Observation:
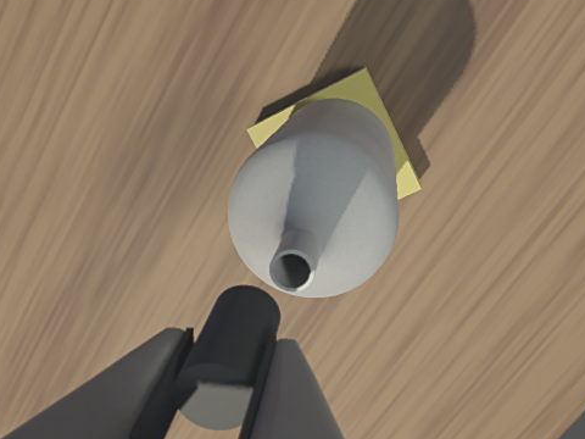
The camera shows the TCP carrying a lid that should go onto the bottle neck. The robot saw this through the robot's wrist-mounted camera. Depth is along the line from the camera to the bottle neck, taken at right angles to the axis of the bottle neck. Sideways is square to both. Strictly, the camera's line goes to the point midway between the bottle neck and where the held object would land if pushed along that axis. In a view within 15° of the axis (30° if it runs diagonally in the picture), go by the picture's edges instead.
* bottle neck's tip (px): [291, 271]
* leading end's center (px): [247, 313]
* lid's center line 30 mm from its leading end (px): [214, 397]
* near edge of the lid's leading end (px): [258, 287]
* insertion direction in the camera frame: [0.08, -0.33, 0.94]
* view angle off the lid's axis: 34°
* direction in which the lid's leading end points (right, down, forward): [0.07, -0.41, 0.91]
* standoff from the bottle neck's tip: 11.3 mm
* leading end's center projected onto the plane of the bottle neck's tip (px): [257, 293]
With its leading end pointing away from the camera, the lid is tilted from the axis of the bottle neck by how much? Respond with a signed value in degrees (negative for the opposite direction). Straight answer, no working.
-5
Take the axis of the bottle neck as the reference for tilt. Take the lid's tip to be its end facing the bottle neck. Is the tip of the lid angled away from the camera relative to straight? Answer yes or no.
no
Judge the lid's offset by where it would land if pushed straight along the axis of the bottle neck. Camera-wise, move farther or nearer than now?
Nearer
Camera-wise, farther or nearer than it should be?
Farther
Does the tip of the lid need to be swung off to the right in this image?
Yes.
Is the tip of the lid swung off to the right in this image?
No.
